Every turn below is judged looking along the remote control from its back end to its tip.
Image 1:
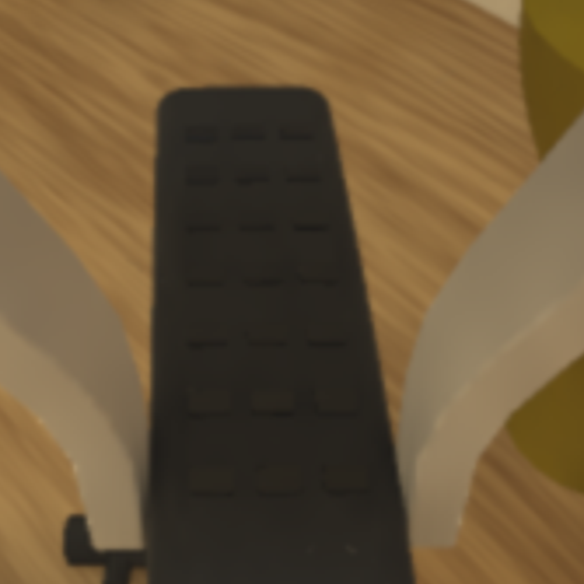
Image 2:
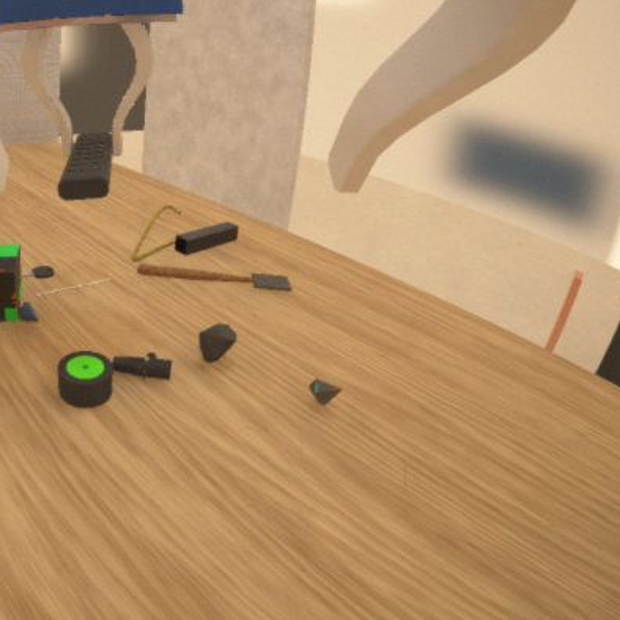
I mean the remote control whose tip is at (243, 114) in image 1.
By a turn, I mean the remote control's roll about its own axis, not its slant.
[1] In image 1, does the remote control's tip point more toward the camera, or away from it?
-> Away
